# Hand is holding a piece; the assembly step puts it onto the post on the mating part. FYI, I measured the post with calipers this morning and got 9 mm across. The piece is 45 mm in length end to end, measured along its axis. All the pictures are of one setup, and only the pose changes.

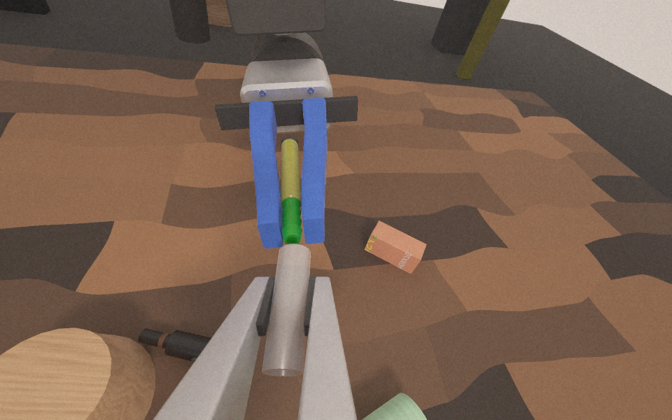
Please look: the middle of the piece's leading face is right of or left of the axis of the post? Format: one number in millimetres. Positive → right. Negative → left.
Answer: 1.0
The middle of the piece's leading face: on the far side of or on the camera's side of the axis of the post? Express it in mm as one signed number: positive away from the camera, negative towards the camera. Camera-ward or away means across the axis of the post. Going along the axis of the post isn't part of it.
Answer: 1.1
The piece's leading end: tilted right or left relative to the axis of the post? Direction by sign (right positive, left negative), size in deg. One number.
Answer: 7
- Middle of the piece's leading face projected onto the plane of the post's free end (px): (294, 242)
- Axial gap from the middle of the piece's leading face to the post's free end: 5.4 mm

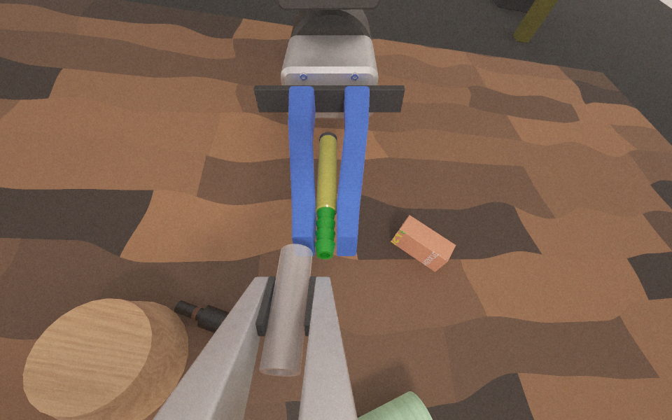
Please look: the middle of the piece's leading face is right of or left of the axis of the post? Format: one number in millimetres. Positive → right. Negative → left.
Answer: -11.8
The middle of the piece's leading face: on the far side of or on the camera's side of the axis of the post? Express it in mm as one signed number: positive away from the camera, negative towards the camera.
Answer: -2.3
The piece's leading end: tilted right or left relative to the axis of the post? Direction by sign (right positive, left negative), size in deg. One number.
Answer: 2
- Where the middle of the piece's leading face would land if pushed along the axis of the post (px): (296, 251)
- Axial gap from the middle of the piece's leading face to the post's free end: 0.4 mm

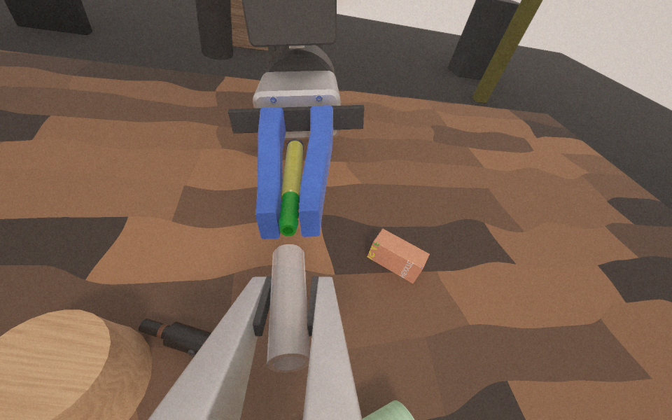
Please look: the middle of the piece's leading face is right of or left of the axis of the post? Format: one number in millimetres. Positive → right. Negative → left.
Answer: 1.1
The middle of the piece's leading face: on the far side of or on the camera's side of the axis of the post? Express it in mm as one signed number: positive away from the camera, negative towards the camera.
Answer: 4.0
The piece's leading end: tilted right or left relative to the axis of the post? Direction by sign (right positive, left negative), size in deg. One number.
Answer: -3
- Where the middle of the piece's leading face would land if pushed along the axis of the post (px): (290, 237)
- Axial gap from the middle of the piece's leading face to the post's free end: 10.3 mm

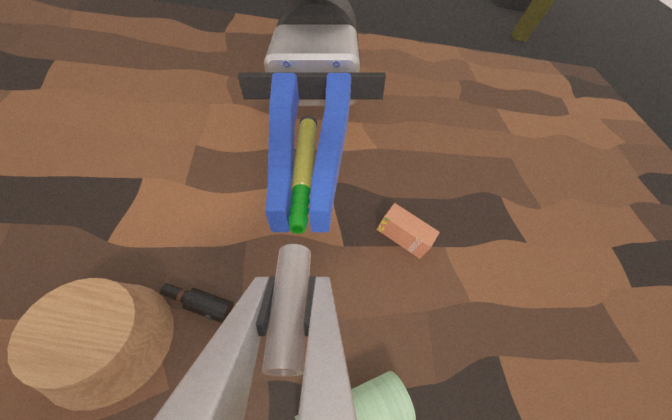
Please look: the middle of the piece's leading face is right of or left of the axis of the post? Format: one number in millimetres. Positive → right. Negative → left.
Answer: 0.0
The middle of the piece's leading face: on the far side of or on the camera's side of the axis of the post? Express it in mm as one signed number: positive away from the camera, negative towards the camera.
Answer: 0.0
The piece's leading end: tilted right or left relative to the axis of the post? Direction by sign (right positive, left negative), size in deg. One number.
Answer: 0
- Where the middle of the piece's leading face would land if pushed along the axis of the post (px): (297, 229)
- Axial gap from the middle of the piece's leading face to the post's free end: 11.4 mm

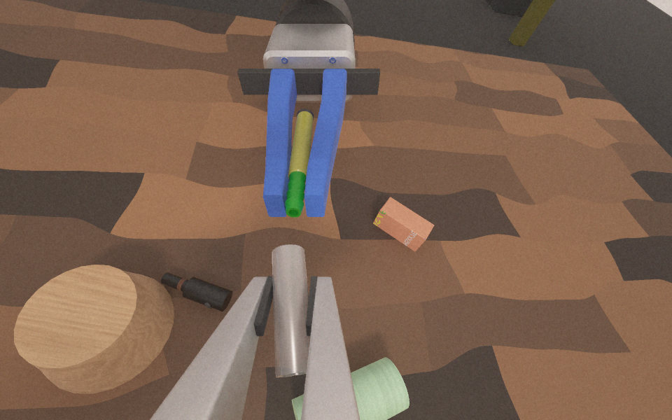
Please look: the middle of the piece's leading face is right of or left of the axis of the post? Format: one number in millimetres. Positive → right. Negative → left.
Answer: -0.3
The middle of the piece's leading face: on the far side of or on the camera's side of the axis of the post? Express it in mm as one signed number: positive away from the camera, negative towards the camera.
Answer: -1.3
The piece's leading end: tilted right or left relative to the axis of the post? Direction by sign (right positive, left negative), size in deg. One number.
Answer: -10
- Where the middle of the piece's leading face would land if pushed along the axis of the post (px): (293, 210)
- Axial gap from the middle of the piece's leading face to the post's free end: 21.5 mm

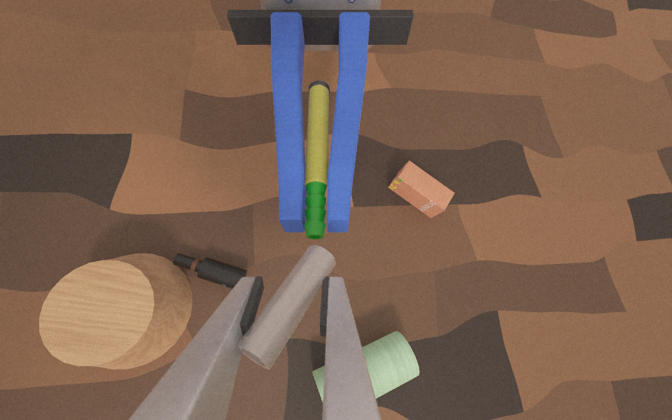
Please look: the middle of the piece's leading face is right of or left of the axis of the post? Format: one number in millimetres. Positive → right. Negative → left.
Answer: 3.2
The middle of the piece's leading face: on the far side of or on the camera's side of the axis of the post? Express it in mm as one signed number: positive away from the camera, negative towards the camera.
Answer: 4.5
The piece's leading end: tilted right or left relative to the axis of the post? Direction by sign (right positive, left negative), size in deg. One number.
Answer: 29
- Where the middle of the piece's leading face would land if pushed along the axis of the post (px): (322, 240)
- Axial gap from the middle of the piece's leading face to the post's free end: 6.7 mm

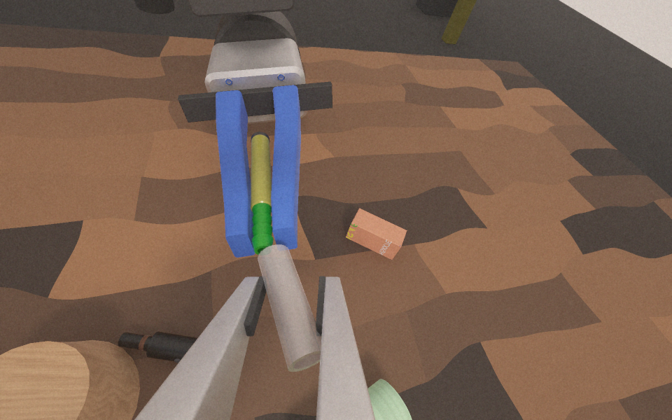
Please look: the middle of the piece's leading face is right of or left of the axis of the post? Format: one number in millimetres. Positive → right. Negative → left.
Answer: 4.2
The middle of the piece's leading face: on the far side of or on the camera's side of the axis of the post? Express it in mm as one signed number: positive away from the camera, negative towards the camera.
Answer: 0.8
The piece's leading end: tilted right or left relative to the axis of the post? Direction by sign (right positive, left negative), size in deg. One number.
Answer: -12
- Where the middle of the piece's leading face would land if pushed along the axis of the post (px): (273, 251)
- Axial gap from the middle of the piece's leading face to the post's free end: 1.8 mm

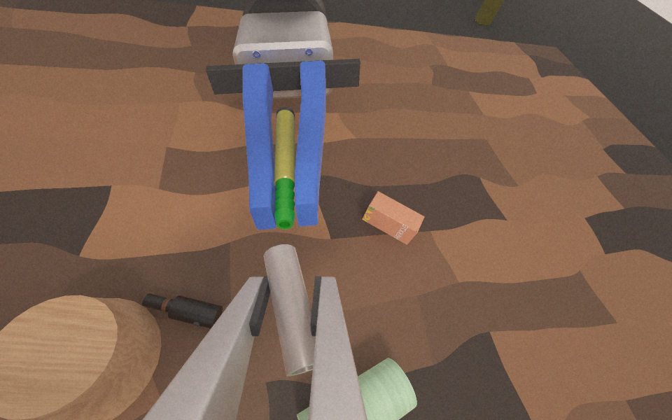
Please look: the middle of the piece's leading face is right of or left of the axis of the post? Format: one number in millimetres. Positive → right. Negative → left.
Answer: -1.9
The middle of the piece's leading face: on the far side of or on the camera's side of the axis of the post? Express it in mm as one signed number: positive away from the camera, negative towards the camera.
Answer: 4.5
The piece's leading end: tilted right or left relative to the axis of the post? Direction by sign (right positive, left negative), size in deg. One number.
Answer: -12
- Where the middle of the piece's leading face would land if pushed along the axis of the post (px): (280, 230)
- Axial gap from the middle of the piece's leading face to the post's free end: 10.9 mm
